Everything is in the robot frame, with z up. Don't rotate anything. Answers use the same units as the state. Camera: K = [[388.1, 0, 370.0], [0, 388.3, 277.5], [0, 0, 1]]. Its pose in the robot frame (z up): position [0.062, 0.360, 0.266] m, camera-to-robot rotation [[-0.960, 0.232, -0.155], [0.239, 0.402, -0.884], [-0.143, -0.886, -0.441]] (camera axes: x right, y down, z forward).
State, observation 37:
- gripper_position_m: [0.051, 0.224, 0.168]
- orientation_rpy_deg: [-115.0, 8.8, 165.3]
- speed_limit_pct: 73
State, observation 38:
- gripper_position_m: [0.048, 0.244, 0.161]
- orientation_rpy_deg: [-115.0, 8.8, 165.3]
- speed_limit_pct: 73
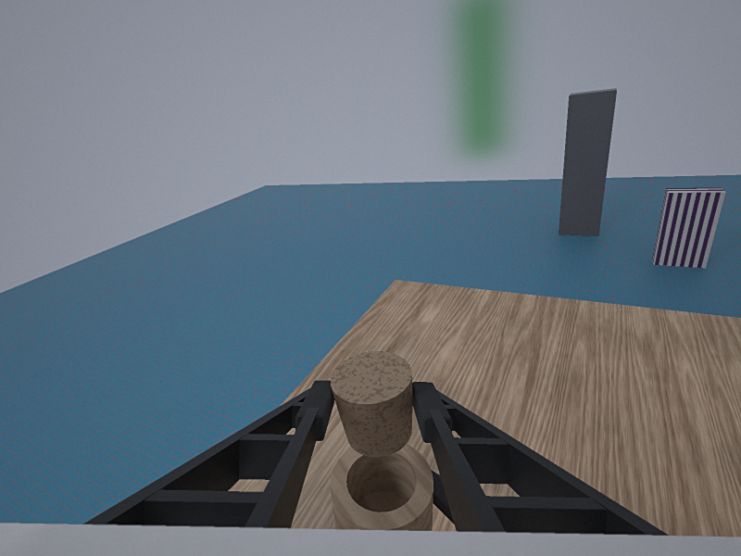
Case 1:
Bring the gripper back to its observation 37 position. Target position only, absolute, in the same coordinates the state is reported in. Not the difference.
[0.051, 0.224, 0.168]
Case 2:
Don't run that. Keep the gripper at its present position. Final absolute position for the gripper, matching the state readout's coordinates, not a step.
[0.048, 0.244, 0.161]
